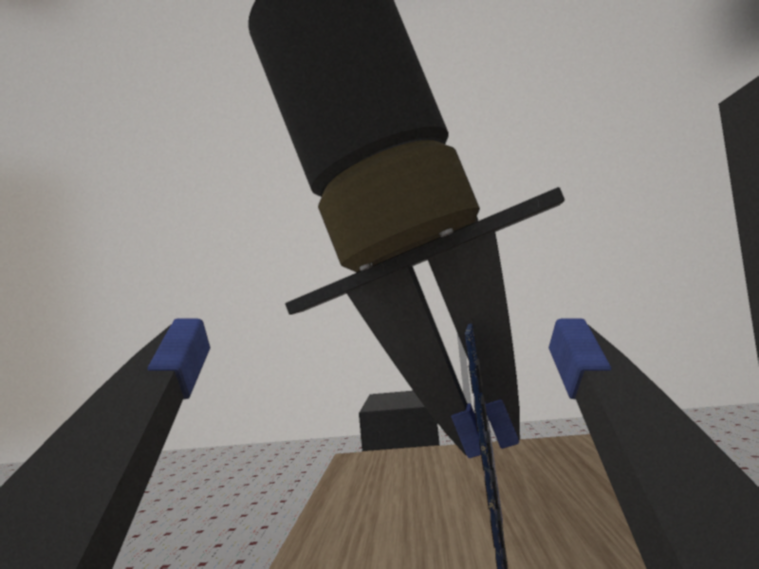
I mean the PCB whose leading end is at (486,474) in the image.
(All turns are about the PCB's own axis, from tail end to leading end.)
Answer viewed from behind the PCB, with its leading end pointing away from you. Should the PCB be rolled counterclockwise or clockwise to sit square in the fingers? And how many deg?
Clockwise, 14°

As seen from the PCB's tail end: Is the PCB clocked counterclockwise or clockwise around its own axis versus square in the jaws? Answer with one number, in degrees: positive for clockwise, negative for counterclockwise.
-14

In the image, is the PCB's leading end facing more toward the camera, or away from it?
Toward

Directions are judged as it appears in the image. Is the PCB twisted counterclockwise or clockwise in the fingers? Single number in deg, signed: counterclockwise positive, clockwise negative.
-14
